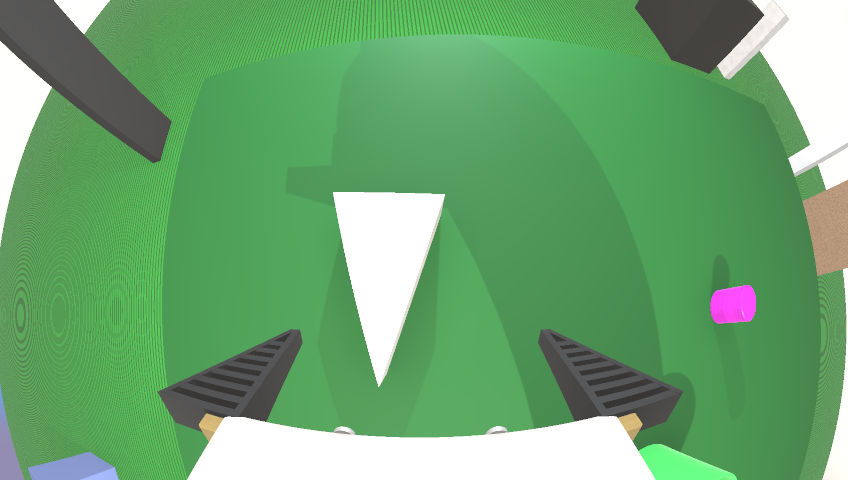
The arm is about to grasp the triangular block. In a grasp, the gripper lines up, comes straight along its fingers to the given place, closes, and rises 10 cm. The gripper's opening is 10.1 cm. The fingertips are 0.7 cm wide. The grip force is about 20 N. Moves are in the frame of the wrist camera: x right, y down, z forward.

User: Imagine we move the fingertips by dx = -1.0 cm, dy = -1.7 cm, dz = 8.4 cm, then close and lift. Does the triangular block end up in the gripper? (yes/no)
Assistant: yes

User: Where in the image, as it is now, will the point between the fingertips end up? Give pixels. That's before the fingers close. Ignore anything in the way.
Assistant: (406, 276)

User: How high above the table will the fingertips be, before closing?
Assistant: 3.0 cm

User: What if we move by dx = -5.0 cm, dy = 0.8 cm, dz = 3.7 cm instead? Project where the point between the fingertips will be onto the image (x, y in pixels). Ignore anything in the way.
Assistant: (329, 330)

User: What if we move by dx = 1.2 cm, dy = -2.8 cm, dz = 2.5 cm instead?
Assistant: (446, 268)
